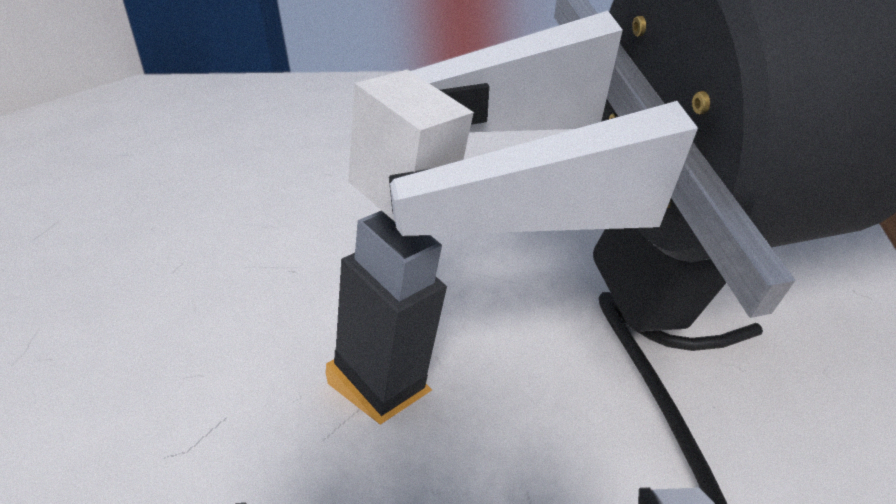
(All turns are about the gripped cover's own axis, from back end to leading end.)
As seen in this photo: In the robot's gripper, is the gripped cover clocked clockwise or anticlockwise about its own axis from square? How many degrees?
Anticlockwise, 29 deg

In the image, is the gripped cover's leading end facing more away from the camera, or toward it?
Away

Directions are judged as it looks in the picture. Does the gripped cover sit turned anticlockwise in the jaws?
Yes

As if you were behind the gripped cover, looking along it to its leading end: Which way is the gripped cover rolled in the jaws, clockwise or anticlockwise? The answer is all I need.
Anticlockwise

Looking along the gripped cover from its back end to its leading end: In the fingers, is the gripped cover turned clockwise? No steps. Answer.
No
